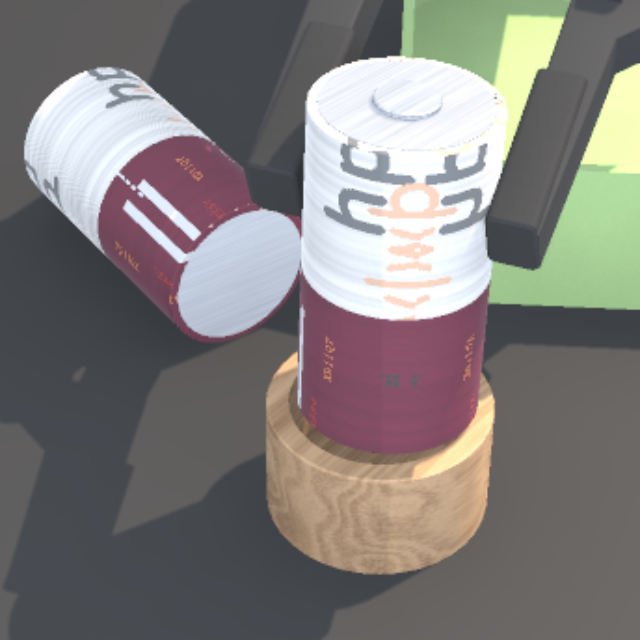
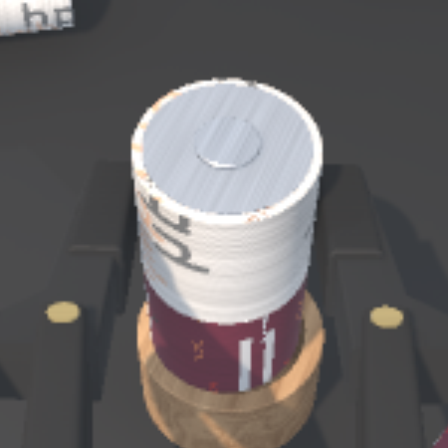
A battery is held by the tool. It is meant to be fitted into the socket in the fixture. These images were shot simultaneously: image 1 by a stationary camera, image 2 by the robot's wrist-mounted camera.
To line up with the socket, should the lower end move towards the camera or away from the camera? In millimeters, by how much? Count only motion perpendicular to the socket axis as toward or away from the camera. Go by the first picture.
Away, 0.2 mm
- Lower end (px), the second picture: (224, 327)
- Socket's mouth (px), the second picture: (230, 329)
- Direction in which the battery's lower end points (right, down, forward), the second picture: [-0.07, 0.61, 0.79]
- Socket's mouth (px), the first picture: (380, 400)
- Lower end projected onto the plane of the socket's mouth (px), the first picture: (387, 401)
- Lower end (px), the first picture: (387, 397)
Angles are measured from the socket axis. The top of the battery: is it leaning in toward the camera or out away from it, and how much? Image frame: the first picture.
Out away from the camera, 4 degrees
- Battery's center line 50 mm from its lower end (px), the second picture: (226, 185)
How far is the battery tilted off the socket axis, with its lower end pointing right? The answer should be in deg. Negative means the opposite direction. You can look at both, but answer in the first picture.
-1
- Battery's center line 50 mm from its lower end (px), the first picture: (403, 161)
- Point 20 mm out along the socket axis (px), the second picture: (231, 275)
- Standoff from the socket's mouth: 1.1 mm
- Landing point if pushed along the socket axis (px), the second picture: (224, 330)
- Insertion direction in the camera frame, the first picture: [-0.04, 0.79, 0.61]
